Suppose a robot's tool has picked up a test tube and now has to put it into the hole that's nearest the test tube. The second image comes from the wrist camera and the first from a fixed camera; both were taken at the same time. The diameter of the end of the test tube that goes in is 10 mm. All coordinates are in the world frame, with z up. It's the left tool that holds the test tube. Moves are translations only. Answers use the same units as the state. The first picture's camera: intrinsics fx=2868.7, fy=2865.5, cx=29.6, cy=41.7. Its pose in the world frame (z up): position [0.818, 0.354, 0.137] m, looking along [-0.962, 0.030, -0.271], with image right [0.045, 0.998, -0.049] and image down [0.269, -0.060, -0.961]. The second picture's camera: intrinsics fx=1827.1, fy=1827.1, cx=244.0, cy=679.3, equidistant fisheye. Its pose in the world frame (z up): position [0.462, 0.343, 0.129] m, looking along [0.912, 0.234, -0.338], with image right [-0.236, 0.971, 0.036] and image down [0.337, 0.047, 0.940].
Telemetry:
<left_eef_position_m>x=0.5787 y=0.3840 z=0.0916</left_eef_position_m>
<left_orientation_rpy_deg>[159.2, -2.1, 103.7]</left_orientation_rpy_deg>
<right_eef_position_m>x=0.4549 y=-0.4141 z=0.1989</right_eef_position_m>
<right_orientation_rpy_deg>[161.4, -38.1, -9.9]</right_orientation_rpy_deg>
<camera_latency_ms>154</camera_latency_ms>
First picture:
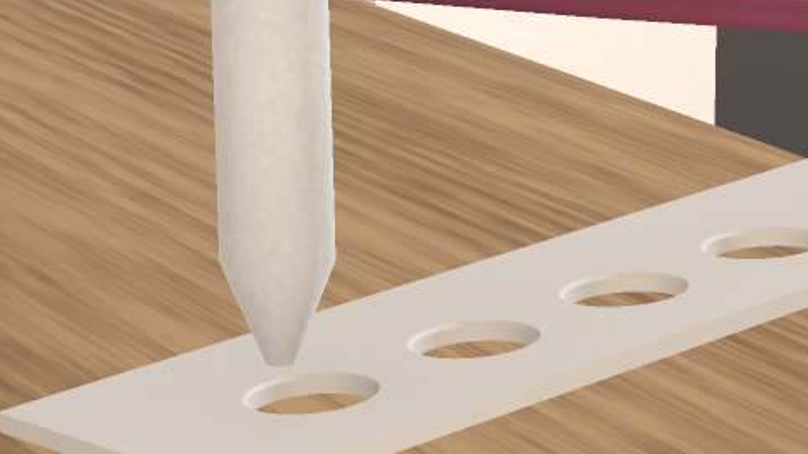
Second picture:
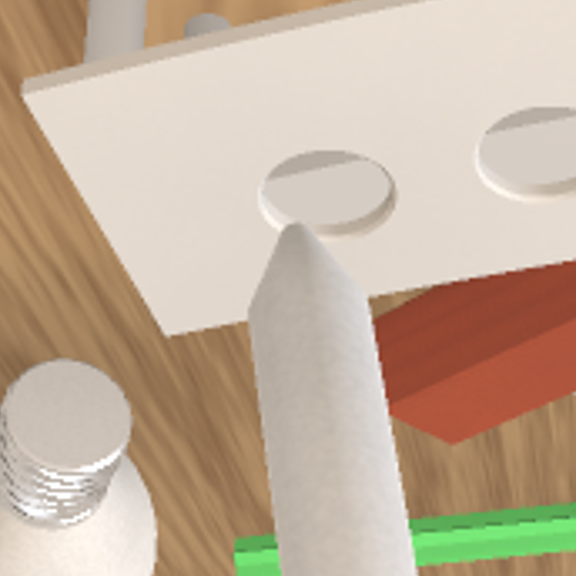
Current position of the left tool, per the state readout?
x=0.5787 y=0.3840 z=0.0916

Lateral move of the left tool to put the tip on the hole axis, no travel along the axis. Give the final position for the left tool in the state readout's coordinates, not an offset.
x=0.5773 y=0.3865 z=0.0916
